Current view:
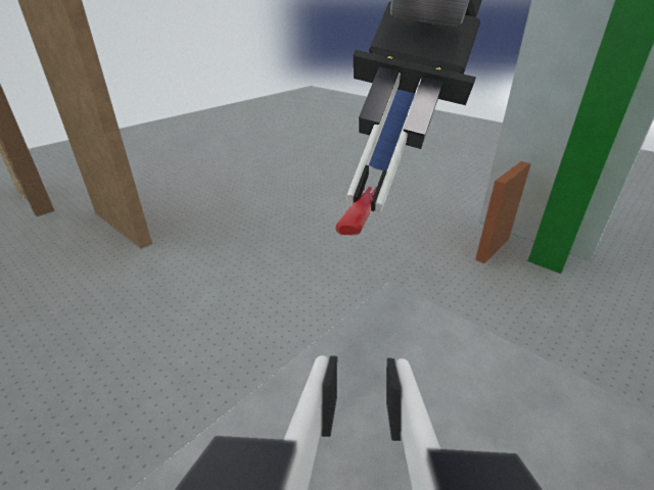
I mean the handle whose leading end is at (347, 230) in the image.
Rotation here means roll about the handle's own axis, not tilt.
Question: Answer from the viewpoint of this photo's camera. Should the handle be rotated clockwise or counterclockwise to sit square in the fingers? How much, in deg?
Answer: 15 deg clockwise

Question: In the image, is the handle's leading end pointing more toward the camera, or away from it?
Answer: toward
